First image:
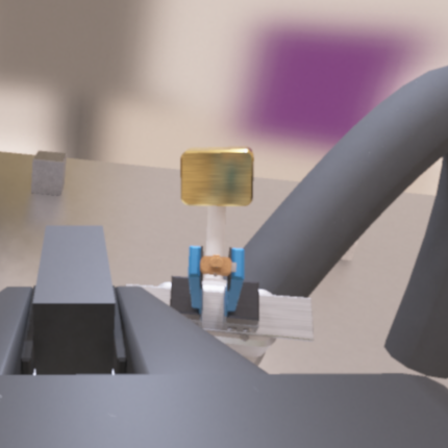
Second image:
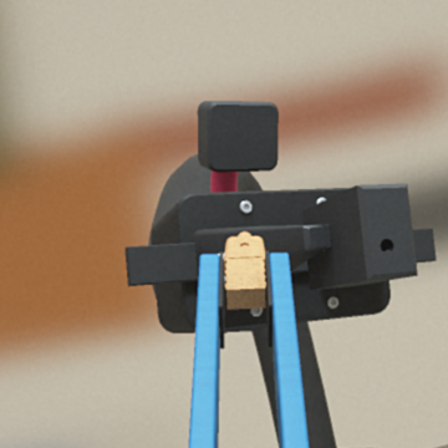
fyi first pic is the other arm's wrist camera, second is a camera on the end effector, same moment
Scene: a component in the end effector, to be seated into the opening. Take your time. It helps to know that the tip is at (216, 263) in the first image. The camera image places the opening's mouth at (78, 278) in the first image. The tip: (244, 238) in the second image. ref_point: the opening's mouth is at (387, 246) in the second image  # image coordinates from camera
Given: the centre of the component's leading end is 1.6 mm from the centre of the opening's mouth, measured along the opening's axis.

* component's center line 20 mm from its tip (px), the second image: (245, 269)
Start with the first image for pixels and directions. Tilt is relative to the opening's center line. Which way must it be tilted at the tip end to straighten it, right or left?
right
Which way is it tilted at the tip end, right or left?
left
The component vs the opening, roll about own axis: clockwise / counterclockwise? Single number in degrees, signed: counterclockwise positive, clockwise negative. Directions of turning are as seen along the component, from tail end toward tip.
1.2
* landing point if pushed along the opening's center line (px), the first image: (217, 265)
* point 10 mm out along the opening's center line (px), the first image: (78, 264)
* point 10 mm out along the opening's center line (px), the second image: (404, 241)
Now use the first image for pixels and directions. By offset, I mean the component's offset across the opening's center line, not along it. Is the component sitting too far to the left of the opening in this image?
No
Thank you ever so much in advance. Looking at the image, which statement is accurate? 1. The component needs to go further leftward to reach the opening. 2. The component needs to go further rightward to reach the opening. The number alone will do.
1
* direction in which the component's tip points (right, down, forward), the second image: [-0.06, -0.41, 0.91]
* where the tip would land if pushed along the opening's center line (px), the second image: (242, 239)
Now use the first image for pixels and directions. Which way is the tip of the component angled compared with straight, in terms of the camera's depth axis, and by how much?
Toward the camera, 33.3°
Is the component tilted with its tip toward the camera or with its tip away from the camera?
It's tilted 33.3° with its tip toward the camera.
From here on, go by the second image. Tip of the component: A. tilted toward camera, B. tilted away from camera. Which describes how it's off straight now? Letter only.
B
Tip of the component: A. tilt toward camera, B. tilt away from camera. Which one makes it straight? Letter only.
A
